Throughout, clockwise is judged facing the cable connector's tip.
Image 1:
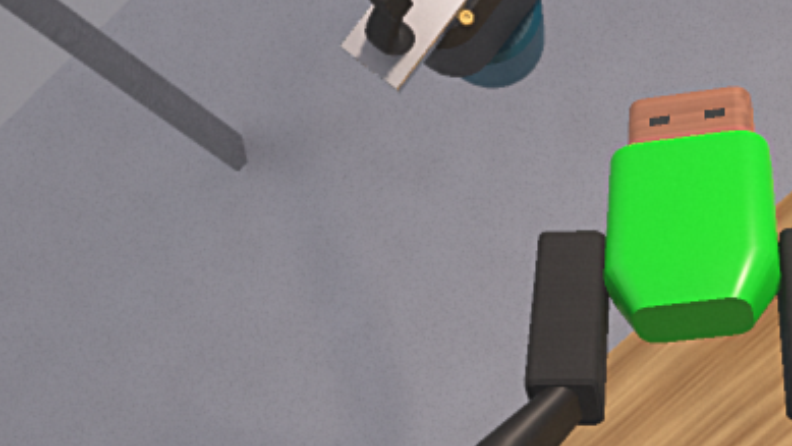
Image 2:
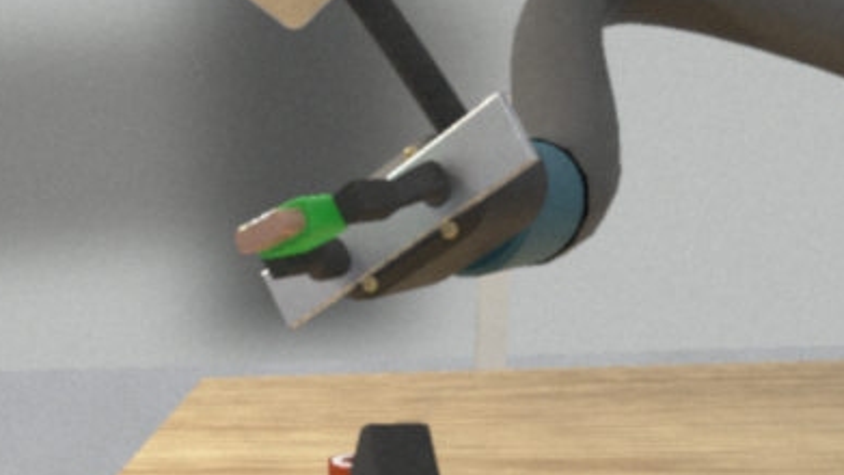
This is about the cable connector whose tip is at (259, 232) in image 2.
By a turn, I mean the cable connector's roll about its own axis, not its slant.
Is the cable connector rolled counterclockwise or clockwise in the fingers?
Clockwise
